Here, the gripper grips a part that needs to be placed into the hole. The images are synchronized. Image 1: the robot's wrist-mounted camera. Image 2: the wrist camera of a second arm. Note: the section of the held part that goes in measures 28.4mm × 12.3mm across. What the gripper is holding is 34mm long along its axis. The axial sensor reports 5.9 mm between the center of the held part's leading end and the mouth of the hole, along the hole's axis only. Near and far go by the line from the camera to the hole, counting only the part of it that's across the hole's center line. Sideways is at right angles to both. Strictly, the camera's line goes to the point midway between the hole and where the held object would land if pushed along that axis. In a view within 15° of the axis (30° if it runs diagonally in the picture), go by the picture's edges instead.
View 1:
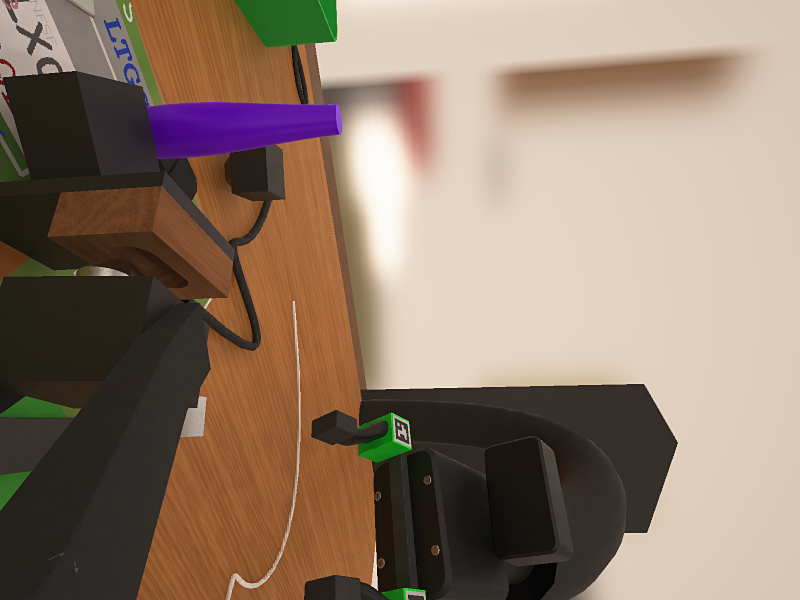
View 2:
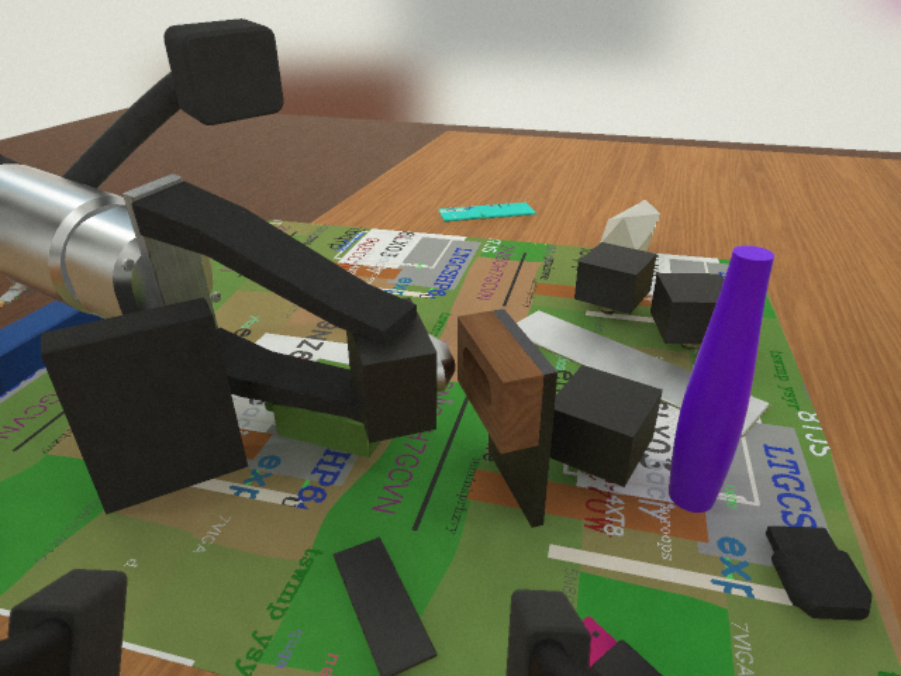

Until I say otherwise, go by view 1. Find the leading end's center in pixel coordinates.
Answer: [128, 269]
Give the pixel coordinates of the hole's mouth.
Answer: [151, 269]
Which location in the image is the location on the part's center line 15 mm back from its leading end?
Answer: [116, 322]
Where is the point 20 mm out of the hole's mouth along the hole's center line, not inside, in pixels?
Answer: [137, 333]
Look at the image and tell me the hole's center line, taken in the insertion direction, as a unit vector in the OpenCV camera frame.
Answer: [0.00, -0.93, 0.37]
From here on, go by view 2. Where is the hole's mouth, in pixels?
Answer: [476, 376]
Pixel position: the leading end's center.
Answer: [449, 357]
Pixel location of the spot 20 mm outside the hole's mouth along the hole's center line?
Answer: [421, 387]
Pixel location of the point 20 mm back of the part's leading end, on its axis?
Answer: [396, 367]
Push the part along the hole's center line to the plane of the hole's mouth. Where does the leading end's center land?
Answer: [465, 354]
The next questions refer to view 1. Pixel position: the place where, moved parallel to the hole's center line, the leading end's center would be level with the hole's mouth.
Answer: [132, 250]
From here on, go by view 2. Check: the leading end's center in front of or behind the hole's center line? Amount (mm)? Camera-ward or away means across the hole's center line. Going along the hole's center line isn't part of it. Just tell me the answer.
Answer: 8.7 mm behind
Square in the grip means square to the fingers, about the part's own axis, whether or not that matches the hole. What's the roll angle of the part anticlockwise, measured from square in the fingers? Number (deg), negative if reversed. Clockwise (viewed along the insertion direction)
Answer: 0
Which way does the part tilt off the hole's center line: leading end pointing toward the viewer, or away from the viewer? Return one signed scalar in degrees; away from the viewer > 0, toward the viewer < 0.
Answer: 0
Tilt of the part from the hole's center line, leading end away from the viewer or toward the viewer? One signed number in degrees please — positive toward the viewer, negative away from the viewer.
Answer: 0
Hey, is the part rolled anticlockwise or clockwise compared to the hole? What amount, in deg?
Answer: 6 degrees clockwise
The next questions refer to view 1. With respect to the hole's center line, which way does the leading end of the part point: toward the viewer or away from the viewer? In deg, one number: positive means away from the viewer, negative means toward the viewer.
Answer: 0
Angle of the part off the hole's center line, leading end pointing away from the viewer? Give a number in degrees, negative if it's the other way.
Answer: 0
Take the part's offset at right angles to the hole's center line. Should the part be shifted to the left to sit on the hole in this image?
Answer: No
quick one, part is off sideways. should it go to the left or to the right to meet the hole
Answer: to the right
